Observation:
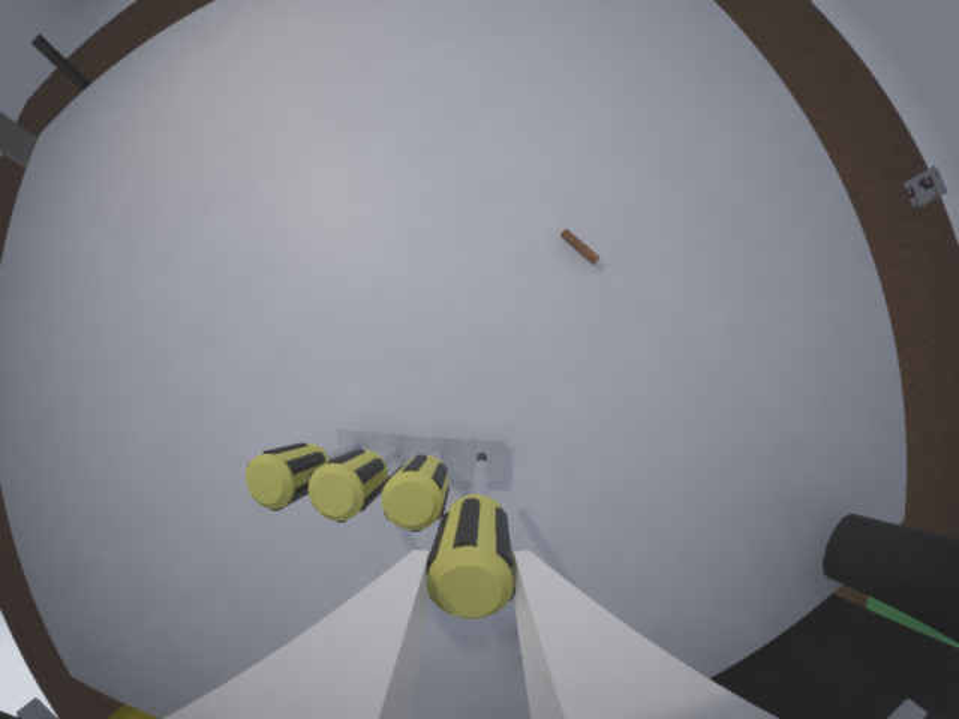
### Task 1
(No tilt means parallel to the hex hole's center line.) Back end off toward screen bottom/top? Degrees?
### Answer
Toward screen bottom, 5°
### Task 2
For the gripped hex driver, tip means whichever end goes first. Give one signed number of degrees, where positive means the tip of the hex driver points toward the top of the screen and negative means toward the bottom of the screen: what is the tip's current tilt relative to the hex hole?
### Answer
5
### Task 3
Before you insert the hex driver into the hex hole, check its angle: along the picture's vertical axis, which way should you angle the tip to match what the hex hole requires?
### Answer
Down
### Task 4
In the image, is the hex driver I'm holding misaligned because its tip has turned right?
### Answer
Yes
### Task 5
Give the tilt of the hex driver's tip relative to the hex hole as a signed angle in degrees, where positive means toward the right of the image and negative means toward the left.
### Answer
+3°
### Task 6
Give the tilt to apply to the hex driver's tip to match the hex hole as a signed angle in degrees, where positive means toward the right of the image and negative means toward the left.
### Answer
-3°
